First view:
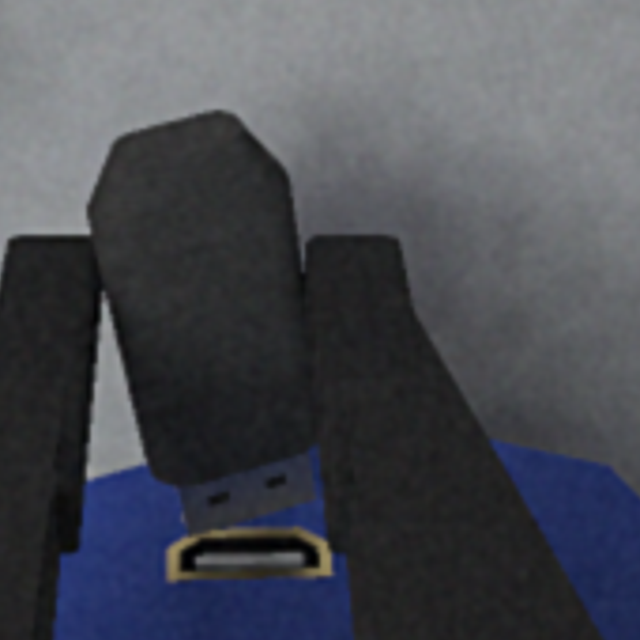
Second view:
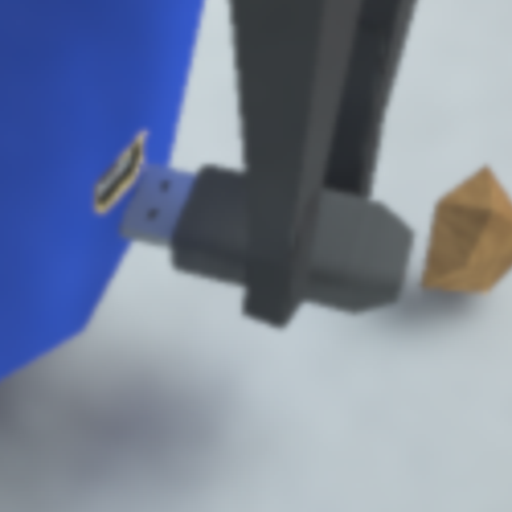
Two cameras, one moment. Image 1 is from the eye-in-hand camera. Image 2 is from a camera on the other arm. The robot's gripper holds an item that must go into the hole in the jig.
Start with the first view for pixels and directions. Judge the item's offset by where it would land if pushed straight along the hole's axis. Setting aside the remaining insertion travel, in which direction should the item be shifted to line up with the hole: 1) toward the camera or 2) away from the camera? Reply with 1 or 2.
1
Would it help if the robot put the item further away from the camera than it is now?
No
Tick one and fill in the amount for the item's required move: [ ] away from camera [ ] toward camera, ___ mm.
Toward camera, 4.2 mm
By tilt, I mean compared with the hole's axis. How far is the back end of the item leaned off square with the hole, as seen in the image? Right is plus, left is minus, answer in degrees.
-7°
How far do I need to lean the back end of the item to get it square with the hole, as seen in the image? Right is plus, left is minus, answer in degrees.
7°
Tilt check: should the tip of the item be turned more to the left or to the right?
left
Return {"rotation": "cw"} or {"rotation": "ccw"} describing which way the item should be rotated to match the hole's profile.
{"rotation": "cw"}
